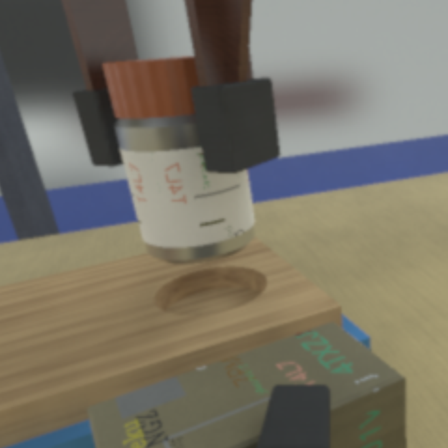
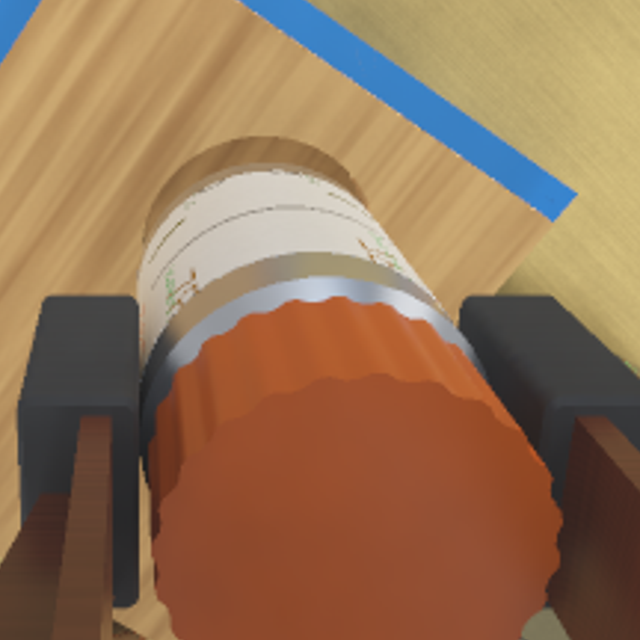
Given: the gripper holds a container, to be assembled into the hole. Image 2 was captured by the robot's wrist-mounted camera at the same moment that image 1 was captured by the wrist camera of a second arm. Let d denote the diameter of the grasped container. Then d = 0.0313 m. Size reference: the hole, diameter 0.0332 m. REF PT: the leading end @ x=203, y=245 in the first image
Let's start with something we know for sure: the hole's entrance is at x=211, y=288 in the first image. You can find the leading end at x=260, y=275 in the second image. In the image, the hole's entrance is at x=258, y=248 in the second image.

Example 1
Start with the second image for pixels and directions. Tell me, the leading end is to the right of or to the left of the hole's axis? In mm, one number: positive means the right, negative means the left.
-1

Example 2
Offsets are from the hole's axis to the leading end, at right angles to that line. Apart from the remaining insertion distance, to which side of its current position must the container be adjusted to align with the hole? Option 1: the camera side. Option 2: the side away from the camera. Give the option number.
2

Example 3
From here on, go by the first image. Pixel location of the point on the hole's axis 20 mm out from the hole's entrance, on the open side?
x=198, y=224

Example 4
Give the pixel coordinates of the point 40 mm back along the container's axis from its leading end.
x=174, y=98

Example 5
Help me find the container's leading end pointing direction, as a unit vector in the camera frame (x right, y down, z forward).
[0.07, 0.89, 0.45]

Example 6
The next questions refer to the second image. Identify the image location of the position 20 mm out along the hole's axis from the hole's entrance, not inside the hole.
x=281, y=312

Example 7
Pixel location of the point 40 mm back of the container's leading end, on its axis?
x=328, y=474

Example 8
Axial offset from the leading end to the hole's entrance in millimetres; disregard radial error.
13 mm

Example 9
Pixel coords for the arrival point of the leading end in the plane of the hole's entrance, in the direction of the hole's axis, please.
x=247, y=238

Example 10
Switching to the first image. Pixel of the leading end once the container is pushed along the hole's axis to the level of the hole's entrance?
x=211, y=285

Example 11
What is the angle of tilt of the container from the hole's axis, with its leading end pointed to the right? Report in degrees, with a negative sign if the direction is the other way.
0
